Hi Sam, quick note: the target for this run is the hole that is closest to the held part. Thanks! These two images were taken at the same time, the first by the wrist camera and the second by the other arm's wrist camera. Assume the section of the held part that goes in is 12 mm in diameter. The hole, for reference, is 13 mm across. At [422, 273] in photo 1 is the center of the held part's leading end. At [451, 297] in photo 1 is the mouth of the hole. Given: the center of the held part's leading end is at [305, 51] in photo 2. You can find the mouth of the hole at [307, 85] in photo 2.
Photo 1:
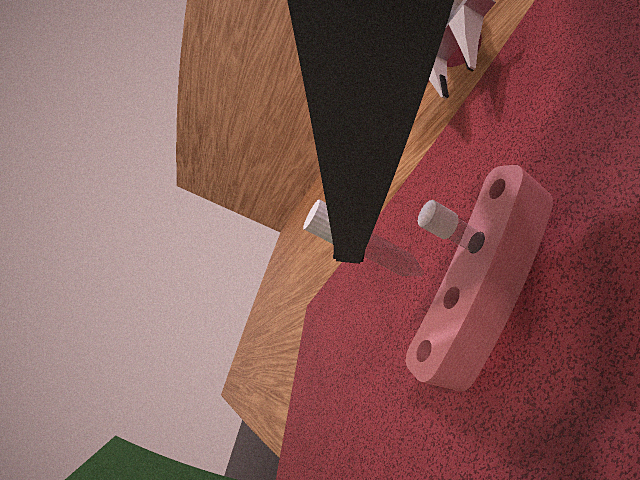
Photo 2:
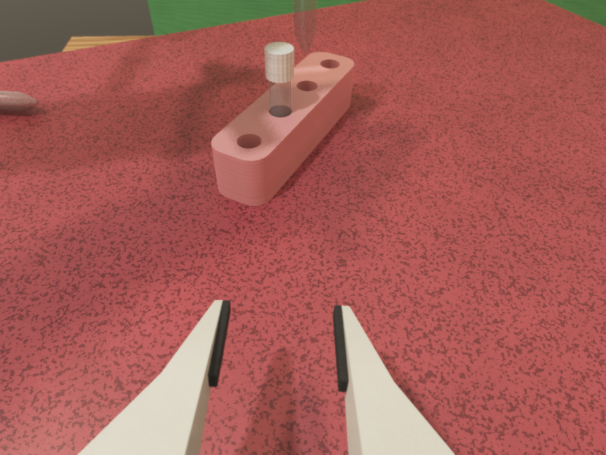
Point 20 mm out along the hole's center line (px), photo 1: [423, 285]
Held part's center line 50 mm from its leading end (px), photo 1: [339, 228]
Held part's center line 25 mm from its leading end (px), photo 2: [305, 5]
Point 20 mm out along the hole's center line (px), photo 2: [307, 53]
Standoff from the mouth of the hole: 23.2 mm
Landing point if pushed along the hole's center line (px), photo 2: [305, 89]
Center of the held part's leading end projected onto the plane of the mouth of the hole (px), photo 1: [454, 288]
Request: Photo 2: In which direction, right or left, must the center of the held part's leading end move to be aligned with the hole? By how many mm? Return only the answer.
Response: Right, 1.2 mm
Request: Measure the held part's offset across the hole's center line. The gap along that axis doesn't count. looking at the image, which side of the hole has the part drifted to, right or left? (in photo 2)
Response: left
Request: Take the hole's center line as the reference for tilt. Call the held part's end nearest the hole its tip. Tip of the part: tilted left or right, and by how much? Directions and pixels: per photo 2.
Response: Right by 2.2°
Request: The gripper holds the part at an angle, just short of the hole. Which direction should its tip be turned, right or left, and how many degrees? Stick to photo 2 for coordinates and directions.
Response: Left, 2.2 degrees
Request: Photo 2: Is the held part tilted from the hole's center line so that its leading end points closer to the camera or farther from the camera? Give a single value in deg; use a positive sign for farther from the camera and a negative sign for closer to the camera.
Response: +1.9
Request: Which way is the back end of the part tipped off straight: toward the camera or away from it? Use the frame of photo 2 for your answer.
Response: The back end is tipped toward the camera.
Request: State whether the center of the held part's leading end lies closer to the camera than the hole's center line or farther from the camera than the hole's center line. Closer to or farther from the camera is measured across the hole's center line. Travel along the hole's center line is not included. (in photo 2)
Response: Closer
